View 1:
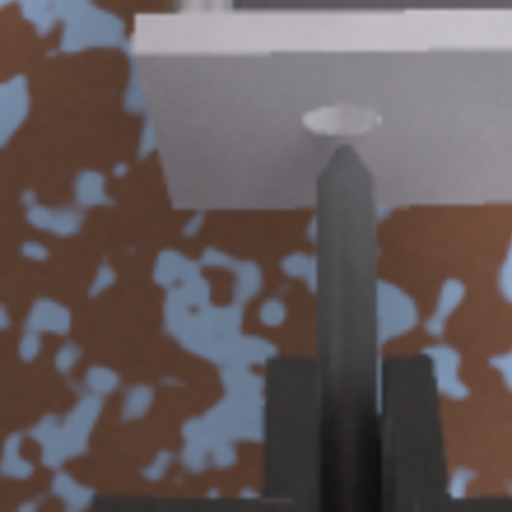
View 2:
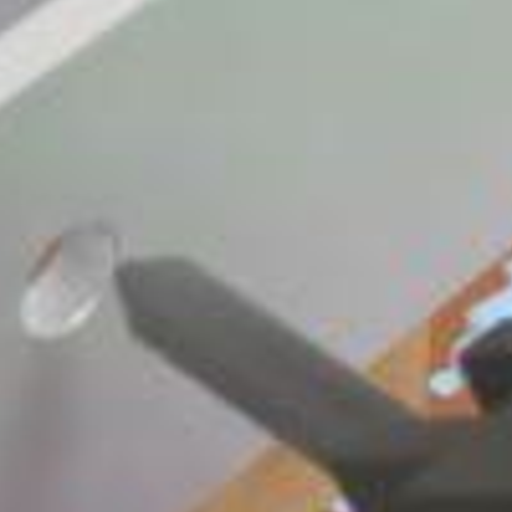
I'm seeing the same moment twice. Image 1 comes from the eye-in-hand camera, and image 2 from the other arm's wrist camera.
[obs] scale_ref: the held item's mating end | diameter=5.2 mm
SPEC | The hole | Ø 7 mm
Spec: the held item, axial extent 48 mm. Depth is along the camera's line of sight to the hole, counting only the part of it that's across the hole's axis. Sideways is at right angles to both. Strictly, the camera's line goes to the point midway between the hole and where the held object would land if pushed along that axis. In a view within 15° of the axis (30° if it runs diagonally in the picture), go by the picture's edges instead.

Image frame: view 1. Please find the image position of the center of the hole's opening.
[341, 120]

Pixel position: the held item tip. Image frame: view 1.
[345, 147]

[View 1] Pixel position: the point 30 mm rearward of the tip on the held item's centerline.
[349, 483]

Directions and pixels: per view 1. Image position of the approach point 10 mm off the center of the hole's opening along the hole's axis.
[345, 223]

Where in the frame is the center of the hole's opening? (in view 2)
[70, 278]

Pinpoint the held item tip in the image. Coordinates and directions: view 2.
[121, 269]

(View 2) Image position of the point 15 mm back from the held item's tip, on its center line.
[333, 416]

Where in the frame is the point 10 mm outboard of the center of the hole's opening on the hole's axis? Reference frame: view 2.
[207, 370]

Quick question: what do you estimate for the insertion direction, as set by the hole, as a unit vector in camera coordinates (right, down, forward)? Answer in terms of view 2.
[-0.69, -0.39, 0.61]

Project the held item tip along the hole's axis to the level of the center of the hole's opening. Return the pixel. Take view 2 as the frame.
[69, 236]

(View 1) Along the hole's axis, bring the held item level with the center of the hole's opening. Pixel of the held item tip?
[344, 108]

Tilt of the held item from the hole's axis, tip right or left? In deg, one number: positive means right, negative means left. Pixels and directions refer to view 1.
1

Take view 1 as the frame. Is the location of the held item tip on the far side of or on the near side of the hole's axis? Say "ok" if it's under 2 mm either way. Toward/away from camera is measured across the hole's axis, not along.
near side

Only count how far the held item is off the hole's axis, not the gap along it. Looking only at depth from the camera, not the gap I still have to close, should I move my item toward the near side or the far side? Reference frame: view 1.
Toward the far side.

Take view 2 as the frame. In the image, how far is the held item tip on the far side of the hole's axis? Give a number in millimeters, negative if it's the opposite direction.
-2
